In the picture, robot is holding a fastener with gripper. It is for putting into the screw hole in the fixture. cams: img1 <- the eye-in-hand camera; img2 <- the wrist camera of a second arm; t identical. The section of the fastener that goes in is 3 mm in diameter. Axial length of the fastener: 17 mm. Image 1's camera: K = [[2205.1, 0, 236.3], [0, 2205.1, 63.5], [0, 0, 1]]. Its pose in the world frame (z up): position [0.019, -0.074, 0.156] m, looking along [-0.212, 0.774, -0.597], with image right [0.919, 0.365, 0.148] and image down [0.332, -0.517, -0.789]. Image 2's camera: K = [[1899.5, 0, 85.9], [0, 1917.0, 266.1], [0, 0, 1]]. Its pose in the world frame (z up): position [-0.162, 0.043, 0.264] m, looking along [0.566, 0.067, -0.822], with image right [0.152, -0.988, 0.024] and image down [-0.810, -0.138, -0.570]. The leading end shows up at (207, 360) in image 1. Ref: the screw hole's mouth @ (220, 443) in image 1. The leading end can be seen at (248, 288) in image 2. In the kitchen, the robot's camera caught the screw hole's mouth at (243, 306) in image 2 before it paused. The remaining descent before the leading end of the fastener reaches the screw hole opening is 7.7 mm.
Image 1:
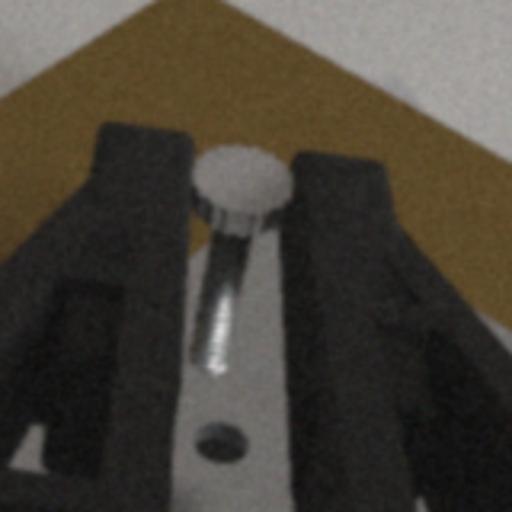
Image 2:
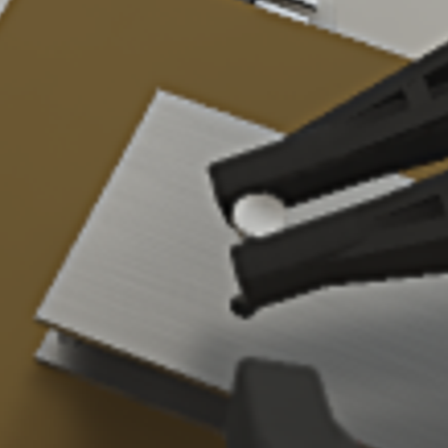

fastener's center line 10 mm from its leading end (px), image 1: (227, 259)
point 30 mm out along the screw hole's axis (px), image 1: (285, 133)
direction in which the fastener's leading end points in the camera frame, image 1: [-0.15, 0.79, 0.60]
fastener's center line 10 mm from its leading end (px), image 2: (255, 247)
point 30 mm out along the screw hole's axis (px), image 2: (264, 179)
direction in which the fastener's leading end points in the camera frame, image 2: [-0.02, 0.57, 0.82]
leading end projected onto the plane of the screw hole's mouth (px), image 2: (243, 319)
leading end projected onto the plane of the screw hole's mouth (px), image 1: (193, 433)

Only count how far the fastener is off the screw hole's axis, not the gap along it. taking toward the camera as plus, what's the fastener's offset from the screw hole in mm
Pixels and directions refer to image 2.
+2.2 mm

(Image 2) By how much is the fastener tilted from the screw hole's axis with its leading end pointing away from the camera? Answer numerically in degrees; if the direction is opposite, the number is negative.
0
